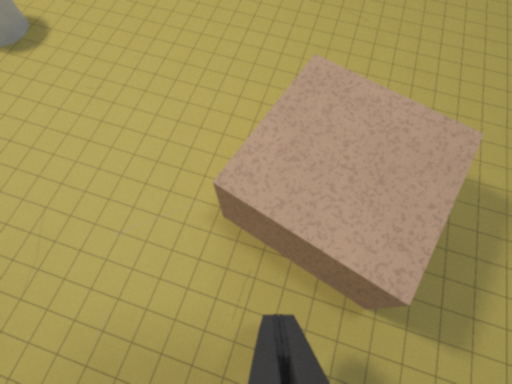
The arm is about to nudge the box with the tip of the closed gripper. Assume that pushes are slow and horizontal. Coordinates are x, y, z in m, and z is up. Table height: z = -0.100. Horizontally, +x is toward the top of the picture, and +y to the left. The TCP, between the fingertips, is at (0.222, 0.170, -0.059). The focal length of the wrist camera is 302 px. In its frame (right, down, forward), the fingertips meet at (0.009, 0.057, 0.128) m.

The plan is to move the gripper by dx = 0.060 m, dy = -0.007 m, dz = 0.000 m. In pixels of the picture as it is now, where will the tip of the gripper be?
(287, 196)

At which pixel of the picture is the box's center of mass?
(340, 179)

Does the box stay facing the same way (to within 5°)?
No.

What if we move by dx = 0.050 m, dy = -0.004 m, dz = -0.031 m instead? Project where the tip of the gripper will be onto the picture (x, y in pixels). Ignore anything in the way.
(277, 233)
